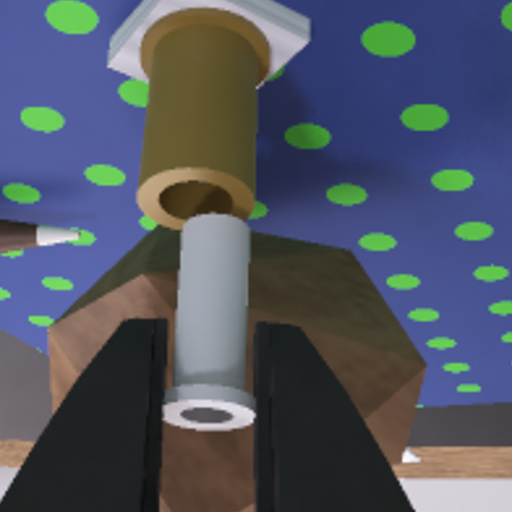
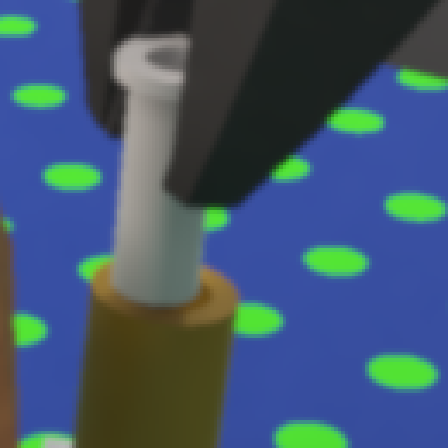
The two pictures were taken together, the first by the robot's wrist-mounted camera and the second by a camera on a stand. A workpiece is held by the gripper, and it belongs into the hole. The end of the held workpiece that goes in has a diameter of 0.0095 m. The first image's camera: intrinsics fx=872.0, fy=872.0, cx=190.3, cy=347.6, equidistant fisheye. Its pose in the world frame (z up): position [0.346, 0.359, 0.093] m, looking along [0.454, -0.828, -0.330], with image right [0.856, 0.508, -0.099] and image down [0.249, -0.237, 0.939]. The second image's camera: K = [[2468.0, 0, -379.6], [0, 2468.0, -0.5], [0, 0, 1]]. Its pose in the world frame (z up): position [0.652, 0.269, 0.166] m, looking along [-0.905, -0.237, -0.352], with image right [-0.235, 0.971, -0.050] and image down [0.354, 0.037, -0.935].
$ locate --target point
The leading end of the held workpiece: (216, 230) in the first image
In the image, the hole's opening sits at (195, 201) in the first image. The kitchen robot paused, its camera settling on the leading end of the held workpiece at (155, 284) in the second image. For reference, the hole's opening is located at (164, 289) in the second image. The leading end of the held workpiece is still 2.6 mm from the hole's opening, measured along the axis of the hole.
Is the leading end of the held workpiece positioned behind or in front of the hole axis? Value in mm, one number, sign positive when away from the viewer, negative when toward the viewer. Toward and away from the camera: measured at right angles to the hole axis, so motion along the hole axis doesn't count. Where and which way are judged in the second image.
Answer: -4
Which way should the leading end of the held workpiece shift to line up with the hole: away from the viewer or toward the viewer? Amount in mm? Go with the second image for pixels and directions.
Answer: 4 mm away
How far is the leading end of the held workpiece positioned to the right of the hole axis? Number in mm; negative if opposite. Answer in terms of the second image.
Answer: -1
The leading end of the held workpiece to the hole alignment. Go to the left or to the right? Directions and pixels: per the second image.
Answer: Right
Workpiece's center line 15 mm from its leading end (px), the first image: (211, 327)
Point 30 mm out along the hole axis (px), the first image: (183, 404)
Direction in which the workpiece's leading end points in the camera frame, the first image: [0.05, -0.93, 0.37]
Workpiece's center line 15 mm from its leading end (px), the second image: (167, 163)
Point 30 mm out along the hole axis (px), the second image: (196, 44)
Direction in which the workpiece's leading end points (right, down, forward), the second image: [-0.01, 0.93, 0.38]
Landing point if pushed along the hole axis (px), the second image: (152, 305)
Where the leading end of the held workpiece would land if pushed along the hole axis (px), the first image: (216, 215)
